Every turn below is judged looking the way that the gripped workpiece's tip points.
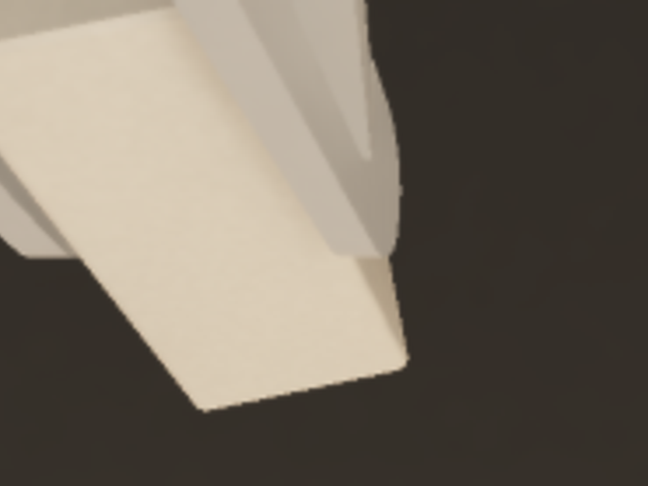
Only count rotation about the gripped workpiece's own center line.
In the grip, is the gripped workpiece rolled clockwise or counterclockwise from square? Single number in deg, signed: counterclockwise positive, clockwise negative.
13
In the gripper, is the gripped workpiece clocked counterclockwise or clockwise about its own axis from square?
counterclockwise
